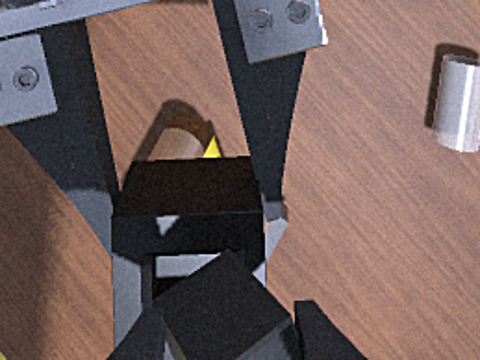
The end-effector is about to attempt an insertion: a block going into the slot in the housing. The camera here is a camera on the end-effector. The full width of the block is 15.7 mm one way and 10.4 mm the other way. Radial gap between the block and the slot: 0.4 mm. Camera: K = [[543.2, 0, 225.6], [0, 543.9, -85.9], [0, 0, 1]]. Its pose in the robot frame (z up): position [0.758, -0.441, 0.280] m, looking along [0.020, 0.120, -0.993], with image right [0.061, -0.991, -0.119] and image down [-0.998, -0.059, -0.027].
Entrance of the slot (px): x=193, y=290
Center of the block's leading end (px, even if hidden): x=199, y=297
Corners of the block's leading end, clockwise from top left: x=155, y=299, x=225, y=251, x=240, y=295, x=171, y=346
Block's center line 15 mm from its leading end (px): x=237, y=351
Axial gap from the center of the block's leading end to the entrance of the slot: 6.0 mm
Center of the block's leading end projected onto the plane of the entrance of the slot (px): x=200, y=276
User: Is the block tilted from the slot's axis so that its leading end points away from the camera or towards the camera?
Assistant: Away
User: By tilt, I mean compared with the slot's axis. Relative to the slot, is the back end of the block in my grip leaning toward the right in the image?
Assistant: Yes
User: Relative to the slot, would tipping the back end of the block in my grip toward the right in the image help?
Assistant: No
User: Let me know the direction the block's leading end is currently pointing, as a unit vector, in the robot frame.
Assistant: [-0.08, 0.55, -0.83]
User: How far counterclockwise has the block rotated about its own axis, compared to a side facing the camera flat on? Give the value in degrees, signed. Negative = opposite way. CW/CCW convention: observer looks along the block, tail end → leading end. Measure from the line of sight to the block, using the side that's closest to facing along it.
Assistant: -14.6
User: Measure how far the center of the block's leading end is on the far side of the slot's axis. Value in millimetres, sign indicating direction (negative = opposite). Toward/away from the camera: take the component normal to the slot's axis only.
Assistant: -2.6
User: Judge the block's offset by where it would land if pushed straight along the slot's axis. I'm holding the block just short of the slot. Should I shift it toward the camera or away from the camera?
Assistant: I should shift it away from the camera.
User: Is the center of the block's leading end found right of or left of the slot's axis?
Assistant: Right
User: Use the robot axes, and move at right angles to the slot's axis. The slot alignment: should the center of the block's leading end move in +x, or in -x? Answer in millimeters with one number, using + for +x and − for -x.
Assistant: -2.6
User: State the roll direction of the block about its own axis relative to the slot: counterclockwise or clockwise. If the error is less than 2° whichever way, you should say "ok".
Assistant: Counterclockwise
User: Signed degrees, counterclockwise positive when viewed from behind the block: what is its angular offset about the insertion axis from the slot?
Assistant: +16.9
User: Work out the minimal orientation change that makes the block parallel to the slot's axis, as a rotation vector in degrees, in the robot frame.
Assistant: [-25, -3, 0]
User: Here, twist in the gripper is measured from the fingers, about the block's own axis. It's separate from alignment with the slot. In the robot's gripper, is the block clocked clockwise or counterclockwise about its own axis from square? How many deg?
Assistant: Counterclockwise, 17.1°
